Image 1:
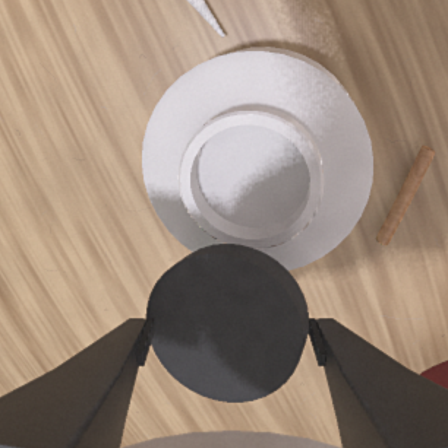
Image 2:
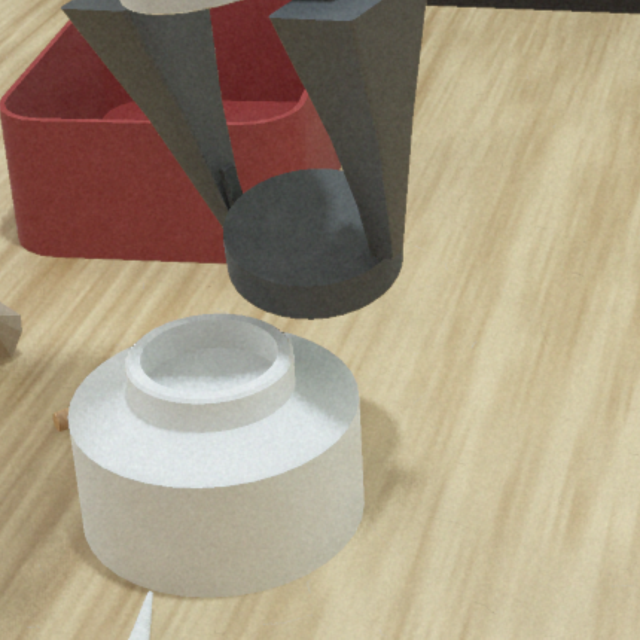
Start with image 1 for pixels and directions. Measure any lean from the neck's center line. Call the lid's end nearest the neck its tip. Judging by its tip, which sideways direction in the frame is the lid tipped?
Right
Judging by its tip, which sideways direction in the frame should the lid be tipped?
Left
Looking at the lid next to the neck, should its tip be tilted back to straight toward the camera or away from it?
Its tip should be tilted back toward the camera.
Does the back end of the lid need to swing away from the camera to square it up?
Yes
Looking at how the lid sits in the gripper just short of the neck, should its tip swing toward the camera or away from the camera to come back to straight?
Its tip should swing 9° toward the camera.
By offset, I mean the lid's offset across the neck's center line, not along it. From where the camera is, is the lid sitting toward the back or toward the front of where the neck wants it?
back
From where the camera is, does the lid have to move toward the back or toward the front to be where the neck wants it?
front
